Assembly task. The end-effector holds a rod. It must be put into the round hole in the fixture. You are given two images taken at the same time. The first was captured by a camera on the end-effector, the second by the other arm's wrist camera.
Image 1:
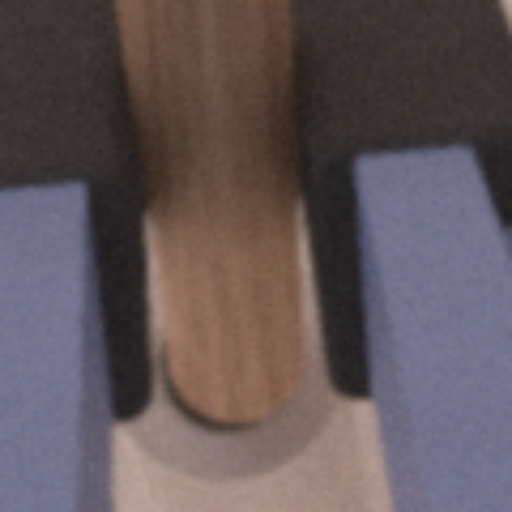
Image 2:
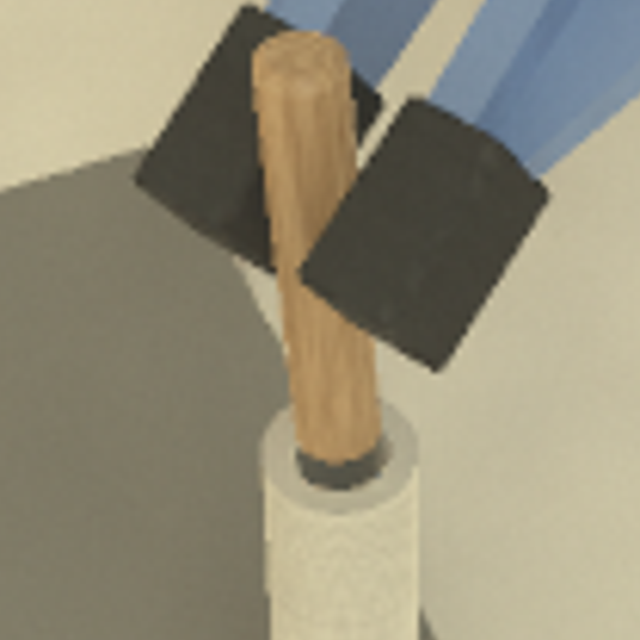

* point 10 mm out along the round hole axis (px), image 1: (205, 280)
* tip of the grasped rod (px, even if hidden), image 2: (339, 436)
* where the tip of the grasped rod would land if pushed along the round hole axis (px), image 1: (239, 369)
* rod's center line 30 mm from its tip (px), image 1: (211, 84)
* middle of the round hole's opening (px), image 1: (225, 359)
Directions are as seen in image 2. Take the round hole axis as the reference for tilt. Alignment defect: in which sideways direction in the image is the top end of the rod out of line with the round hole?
Left
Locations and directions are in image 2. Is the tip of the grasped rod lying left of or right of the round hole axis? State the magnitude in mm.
left, 0.1 mm
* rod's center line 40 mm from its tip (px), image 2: (303, 94)
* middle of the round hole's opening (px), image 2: (340, 451)
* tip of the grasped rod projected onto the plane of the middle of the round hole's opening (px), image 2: (339, 442)
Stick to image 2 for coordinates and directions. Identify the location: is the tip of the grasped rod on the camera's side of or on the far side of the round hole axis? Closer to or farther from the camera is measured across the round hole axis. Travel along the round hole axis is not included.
far side
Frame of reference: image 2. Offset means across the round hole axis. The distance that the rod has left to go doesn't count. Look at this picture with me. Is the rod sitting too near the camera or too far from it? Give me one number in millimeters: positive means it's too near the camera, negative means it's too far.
-1.0 mm
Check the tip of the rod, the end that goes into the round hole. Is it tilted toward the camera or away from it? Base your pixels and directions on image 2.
Toward the camera
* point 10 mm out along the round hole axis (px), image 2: (338, 376)
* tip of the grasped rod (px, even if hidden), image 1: (238, 364)
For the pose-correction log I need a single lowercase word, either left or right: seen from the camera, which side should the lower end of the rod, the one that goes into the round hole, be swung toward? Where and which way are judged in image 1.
right
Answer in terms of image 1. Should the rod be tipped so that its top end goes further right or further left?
left
